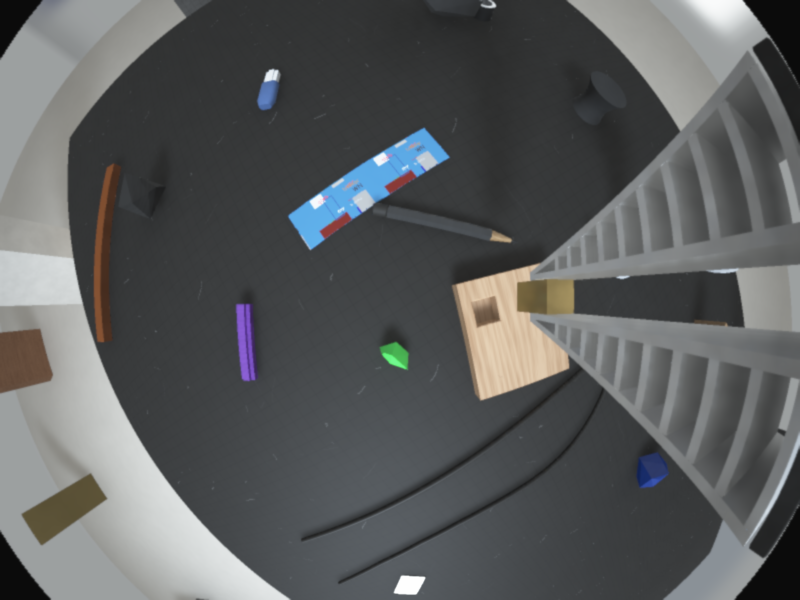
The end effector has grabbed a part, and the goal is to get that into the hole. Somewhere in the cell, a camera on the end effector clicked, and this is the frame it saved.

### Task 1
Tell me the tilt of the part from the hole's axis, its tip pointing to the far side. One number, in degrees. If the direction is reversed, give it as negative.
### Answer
-2

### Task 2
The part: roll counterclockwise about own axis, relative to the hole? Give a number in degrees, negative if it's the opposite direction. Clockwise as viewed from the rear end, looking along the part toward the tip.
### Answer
-14

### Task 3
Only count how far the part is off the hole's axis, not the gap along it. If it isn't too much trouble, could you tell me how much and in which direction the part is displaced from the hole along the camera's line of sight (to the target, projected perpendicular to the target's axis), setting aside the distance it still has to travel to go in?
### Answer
8.0 mm away from the camera

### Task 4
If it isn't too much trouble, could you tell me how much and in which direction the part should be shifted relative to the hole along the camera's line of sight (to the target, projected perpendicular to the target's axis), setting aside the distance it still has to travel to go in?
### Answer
8.0 mm toward the camera

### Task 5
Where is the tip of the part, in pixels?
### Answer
[529, 296]

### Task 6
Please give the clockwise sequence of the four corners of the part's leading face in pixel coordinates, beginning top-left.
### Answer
[516, 282], [541, 282], [541, 311], [517, 311]

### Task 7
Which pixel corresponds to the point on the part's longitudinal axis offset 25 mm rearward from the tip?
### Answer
[556, 296]

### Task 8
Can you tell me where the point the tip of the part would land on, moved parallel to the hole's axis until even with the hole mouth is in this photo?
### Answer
[498, 296]

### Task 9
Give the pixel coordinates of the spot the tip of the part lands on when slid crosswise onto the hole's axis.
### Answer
[514, 315]

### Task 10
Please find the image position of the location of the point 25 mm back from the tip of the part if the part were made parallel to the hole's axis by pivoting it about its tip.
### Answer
[554, 297]
